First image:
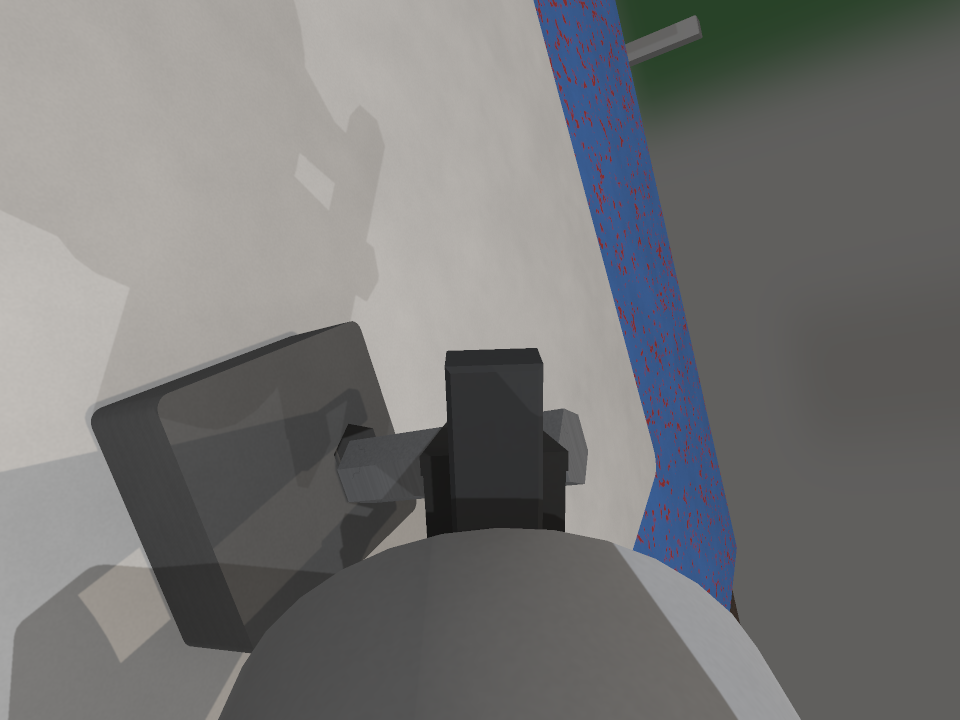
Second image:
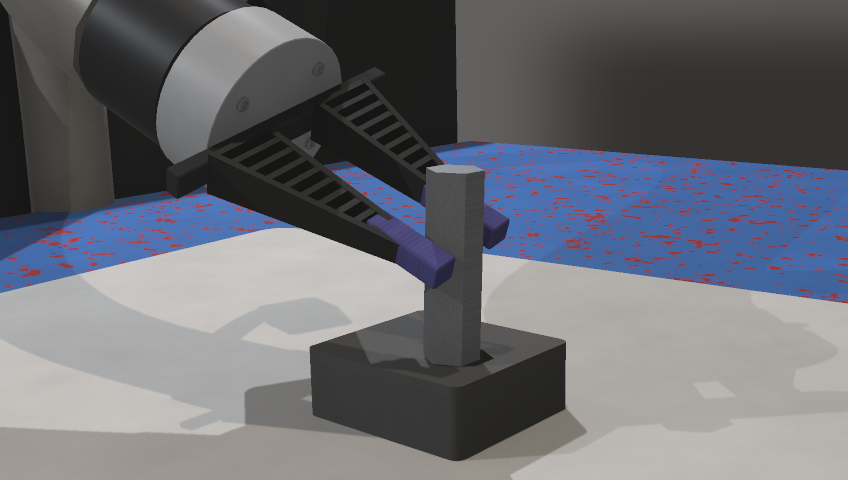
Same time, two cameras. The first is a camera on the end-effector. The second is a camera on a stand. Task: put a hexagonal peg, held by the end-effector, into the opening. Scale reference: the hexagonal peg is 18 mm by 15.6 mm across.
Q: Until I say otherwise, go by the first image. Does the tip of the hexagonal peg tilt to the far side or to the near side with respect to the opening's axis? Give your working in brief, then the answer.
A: If it were straight, the hexagonal peg would be seen about 49° from end-on
It's seen about 50° from end-on
Its tail end leans 50 - 49 = 1° to the far side, so its tip points to the near side
So: Near side

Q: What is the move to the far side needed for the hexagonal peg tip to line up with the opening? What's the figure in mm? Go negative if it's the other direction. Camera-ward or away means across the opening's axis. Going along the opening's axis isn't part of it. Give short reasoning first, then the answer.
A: The first image: tip at (360, 472), opening at (360, 457)
The second image: tip at (451, 357), opening at (463, 357)
Let g be the gap along the axis, d the offset away from the first image's camera, and s the offset downward in the first image
s ≈ 3.8 mm
In the first image it looks -0.1 mm out along the axis: 0.75 g + 0.66 d - 0.01 s = -0.1
In the second image it looks 0.1 mm out along the axis: 0.95 g - 0.27 d - 0.15 s = 0.1
Solving: g = 0.5 mm, d = -0.7 mm
So: 0.7

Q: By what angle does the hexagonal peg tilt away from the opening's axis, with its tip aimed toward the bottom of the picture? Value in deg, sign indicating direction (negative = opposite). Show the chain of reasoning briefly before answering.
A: Tip at (360, 472)
50 mm back along its center line: (534, 451)
If it were straight, that would be at (532, 457)
The difference has a component of 5.7 px toward the top of the picture
At about 4.52 px/mm, that's 5.7 / 4.52 = 1.3 mm
Its tail end leans asin(1.3 / 50) = 1° that way, so its tip points toward the bottom of the picture
So: 1
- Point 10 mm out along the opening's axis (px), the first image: (389, 454)
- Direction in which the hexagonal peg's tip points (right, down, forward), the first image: [-0.87, 0.18, 0.45]
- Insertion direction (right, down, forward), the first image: [-0.86, 0.16, 0.48]
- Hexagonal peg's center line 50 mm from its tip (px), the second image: (454, 200)
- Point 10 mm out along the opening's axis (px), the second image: (462, 326)
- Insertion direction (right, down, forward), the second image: [0.02, 0.98, 0.21]
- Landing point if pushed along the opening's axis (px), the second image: (451, 358)
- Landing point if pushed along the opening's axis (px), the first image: (359, 472)
